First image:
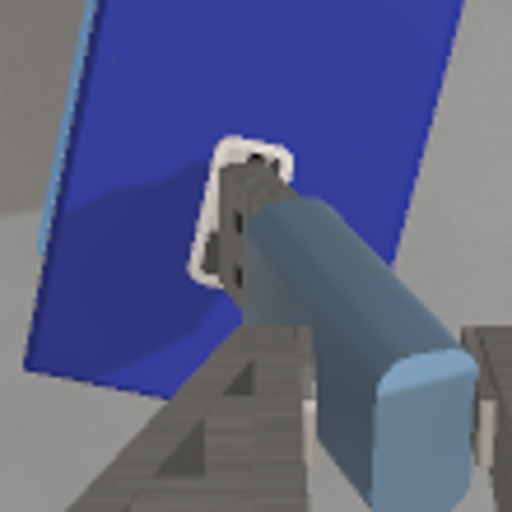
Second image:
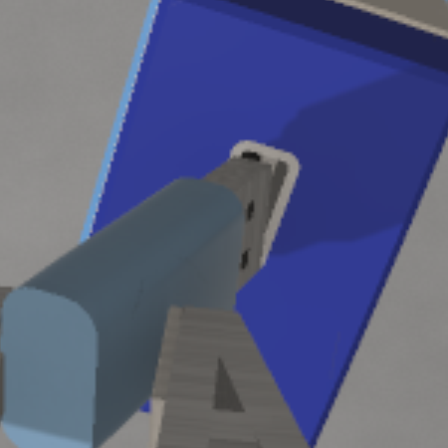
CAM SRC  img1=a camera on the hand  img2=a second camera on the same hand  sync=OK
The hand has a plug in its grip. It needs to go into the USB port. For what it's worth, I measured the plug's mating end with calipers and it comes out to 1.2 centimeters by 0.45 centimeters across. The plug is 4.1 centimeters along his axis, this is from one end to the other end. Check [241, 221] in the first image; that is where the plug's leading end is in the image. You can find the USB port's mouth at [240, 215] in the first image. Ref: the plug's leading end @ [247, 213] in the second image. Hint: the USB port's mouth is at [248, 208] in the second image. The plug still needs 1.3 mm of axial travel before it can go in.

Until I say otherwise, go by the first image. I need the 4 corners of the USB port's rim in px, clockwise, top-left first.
[228, 146], [283, 158], [252, 283], [199, 271]

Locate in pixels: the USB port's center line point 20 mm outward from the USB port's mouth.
[239, 297]

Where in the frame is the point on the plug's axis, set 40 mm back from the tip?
[418, 431]

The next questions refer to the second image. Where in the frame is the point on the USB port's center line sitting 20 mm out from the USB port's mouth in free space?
[238, 303]

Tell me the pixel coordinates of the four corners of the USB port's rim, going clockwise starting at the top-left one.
[243, 148], [290, 163], [253, 265], [207, 251]

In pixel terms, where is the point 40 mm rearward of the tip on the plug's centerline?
[54, 373]

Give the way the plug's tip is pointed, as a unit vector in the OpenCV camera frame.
[0.37, -0.26, 0.89]

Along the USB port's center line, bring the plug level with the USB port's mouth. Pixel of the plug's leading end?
[247, 207]

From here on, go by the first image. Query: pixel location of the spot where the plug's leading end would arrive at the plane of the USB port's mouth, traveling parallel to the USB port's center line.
[241, 216]

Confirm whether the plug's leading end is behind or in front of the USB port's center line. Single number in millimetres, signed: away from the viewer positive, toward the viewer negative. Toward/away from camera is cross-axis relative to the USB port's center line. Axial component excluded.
0

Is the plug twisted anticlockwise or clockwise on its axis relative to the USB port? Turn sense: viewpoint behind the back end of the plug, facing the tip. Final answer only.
Anticlockwise

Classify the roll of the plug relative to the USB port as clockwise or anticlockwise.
Anticlockwise

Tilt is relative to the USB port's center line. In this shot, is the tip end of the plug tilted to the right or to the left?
It's tilted to the left.

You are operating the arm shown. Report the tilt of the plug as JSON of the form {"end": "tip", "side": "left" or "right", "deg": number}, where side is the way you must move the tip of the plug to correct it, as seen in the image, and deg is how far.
{"end": "tip", "side": "right", "deg": 20}

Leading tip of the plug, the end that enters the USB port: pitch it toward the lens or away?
Away

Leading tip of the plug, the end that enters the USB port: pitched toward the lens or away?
Toward the lens
